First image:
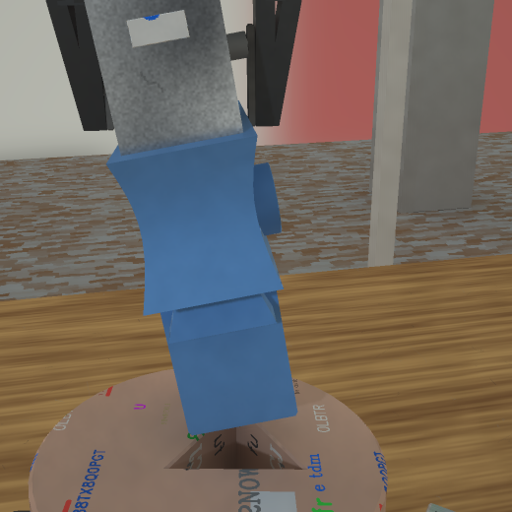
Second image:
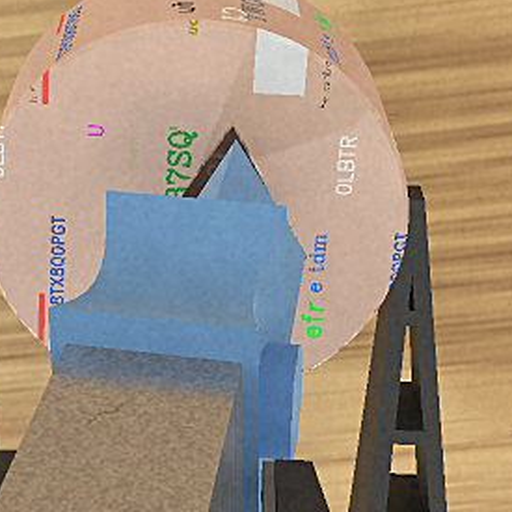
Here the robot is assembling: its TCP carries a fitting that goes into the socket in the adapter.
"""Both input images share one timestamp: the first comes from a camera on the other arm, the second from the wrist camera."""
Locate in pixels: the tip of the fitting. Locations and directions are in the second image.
(237, 209)
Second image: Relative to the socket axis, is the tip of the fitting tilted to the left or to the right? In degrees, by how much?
right, 10.5°
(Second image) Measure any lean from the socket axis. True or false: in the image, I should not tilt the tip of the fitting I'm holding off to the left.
False
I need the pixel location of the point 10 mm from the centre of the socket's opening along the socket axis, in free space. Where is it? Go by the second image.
(228, 246)
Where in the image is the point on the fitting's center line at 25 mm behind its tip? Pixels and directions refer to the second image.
(208, 308)
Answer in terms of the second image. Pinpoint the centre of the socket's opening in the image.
(226, 211)
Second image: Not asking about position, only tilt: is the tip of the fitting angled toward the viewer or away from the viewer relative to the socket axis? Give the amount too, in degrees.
toward, 0.6°
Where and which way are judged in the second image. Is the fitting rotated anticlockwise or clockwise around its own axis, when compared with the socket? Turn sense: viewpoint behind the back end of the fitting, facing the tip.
anticlockwise
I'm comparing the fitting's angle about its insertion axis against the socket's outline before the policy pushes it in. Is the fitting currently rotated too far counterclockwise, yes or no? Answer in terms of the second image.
Yes.
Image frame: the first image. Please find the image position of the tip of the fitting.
(241, 408)
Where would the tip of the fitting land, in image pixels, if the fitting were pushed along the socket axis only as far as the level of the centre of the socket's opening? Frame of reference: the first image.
(241, 432)
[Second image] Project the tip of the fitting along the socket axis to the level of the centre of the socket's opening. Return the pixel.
(235, 191)
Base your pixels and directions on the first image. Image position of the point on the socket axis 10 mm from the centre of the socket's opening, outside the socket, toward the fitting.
(236, 397)
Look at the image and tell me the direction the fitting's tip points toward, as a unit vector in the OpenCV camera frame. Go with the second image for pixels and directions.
[0.19, -0.32, 0.93]
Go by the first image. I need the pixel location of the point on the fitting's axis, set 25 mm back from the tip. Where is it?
(218, 292)
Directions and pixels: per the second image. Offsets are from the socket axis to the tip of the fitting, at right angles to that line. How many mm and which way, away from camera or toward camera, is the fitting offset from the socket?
3.4 mm toward the camera.
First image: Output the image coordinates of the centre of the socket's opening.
(235, 443)
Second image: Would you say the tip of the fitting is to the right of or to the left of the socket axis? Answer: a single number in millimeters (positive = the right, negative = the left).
1.5
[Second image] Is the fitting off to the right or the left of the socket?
It's off to the right.
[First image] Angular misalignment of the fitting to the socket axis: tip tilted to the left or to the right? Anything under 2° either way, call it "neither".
right
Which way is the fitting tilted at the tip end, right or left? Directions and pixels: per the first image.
Right
